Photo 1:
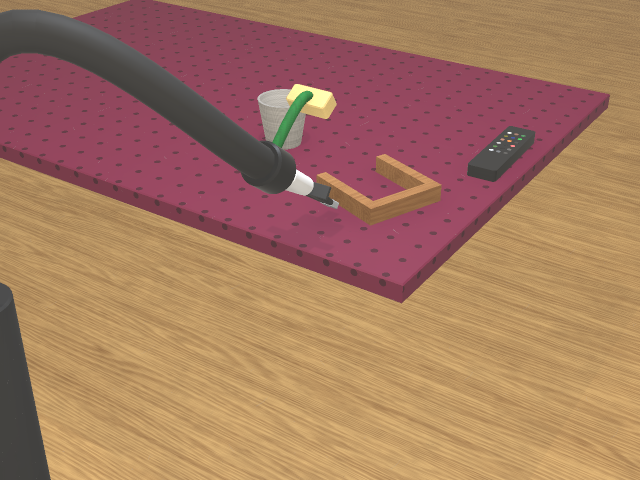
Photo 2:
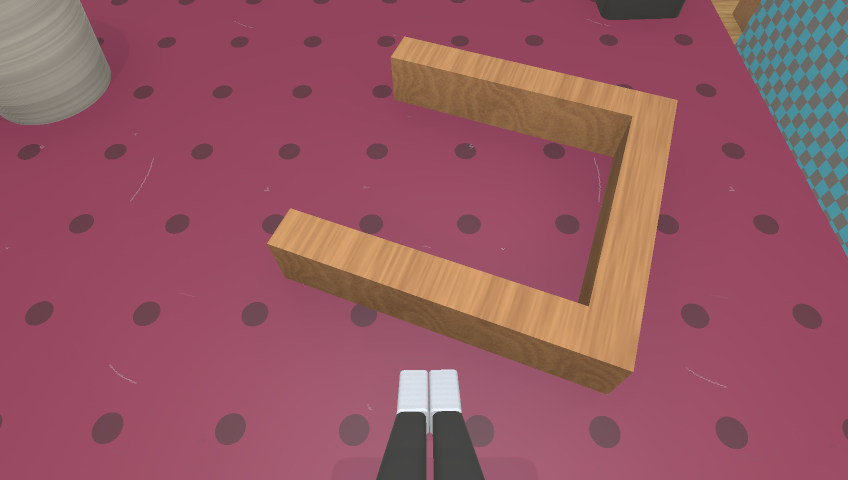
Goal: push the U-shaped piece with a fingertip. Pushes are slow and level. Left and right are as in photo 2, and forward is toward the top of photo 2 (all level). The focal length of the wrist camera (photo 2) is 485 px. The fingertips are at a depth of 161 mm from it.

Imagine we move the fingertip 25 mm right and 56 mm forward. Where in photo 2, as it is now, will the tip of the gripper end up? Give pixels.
(491, 238)

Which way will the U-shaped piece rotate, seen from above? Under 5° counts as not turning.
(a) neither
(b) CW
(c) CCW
a
